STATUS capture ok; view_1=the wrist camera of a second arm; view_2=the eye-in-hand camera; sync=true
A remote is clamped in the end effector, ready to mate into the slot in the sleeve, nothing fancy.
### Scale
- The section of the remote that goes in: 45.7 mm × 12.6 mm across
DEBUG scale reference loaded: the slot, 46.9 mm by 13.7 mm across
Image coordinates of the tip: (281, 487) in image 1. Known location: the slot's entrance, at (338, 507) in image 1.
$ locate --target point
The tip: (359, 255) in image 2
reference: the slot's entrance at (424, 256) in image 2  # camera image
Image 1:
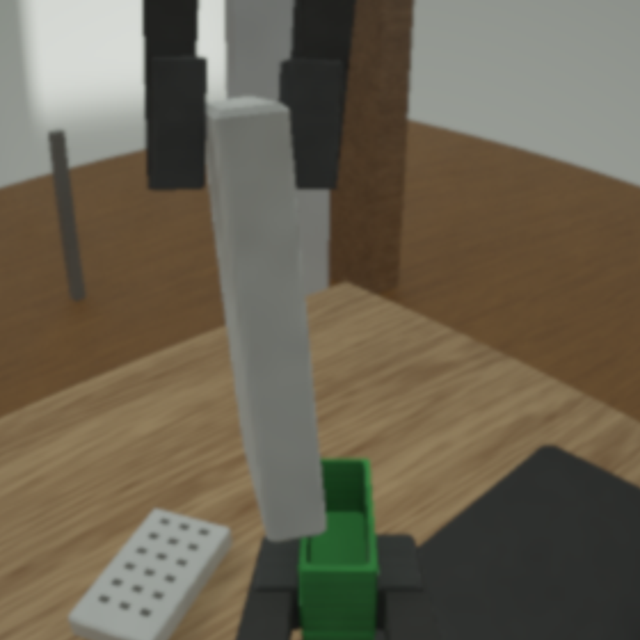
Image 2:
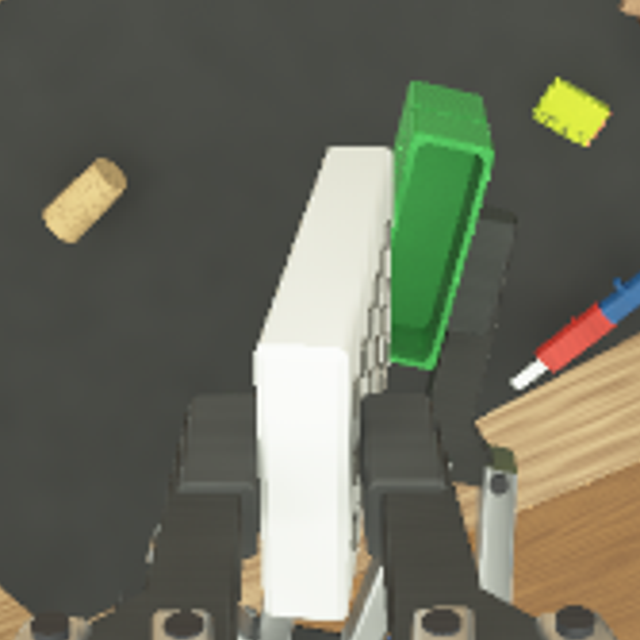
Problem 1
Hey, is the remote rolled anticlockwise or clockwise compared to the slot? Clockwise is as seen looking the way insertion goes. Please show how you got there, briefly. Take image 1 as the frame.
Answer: Across its tip, its midline runs from (260, 491) to (302, 484)
Matched to the slot, that would run from (260, 489) to (302, 486)
So it's rolled about 12° anticlockwise
=> Anticlockwise
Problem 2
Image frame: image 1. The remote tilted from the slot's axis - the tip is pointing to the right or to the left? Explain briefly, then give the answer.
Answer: Tip at (281, 487)
50 mm back along its center line: (256, 277)
If it were straight, that would be at (273, 275)
The difference has a component of 17.0 px to the left
At about 4.94 px/mm, that's 17.0 / 4.94 = 3.4 mm
Its tail end leans asin(3.4 / 50) = 4° that way, so its tip points to the right
=> Right
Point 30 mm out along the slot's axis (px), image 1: (338, 388)
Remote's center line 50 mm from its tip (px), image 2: (331, 375)
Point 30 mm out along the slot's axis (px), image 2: (427, 322)
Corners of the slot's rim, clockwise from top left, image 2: (418, 140), (487, 156), (428, 364), (365, 350)
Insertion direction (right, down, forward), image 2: [0.05, -0.49, 0.87]
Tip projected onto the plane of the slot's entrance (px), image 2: (360, 244)
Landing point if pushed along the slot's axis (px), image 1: (282, 508)
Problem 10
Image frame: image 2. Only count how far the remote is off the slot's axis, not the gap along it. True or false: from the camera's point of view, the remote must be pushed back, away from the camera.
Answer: True
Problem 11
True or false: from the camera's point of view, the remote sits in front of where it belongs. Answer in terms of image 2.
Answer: True
